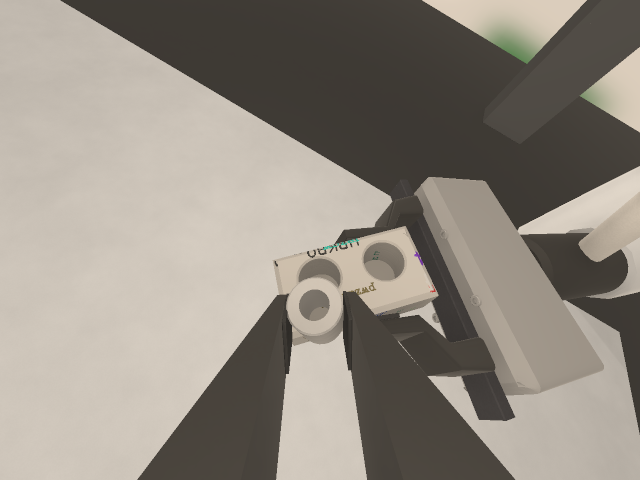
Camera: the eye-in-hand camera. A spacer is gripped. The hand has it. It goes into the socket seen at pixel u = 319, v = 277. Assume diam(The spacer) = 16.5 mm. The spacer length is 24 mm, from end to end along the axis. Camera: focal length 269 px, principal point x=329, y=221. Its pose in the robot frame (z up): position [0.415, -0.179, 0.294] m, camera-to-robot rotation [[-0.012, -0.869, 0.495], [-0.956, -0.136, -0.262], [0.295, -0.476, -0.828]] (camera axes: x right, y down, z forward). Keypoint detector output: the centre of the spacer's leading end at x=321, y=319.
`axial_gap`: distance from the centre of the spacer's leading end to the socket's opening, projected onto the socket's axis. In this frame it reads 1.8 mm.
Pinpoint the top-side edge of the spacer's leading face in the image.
x=321, y=296
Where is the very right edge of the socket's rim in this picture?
x=340, y=277
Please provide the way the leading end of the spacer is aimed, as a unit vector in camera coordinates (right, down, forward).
[0.06, 0.49, 0.87]
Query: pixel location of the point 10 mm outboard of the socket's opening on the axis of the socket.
x=318, y=269
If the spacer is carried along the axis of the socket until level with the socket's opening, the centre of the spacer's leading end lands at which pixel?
x=321, y=320
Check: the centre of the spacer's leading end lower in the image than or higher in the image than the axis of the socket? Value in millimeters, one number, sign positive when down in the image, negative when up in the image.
16.2
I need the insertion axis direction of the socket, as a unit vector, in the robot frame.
[0.00, -0.30, -0.95]
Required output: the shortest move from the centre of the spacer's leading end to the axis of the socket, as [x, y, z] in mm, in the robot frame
[16.2, 0.8, -0.3]
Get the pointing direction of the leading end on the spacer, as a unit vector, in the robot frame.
[0.00, -0.35, -0.94]
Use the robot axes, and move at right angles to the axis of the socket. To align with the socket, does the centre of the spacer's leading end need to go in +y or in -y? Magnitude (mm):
+y, 0.8 mm
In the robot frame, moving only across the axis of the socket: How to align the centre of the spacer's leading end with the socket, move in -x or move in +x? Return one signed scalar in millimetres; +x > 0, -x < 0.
16.2
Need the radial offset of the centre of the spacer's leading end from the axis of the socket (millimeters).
16.2 mm
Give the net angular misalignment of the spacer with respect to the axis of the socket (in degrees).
3°
